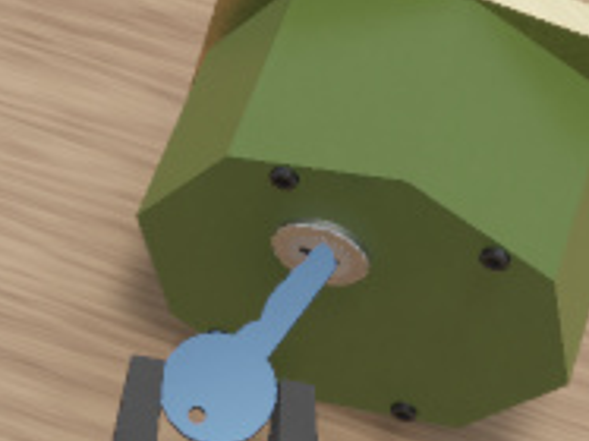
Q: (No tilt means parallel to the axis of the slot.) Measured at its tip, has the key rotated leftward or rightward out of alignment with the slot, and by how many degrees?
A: Rightward, 16°

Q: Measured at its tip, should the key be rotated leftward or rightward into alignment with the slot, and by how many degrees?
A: Leftward, 16°

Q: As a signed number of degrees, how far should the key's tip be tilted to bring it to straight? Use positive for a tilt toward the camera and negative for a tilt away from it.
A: -12°

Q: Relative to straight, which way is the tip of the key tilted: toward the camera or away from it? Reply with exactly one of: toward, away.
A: toward

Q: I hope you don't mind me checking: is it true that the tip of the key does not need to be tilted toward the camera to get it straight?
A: Yes

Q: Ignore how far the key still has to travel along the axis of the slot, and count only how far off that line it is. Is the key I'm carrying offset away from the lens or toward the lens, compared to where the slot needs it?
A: It's offset toward the lens.

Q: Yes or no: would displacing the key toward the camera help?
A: No
